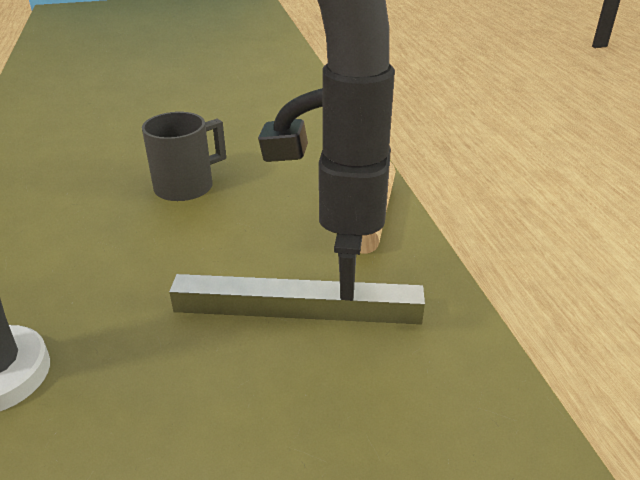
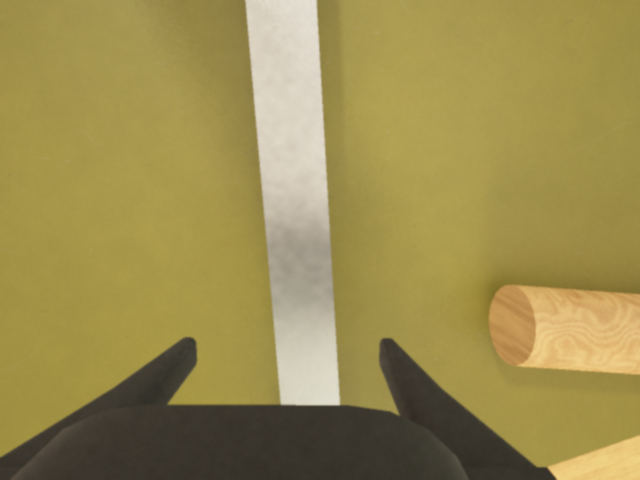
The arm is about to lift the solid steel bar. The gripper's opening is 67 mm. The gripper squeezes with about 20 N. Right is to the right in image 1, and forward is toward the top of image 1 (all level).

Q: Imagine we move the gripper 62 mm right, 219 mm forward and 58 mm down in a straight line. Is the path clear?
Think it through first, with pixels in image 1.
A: Path of the gripper's tip: (351, 273) to (391, 200)
Height above the table: 53 mm to -6 mm
After 67 mm, a finger hits the wooden rod at (364, 226).
Answer: No
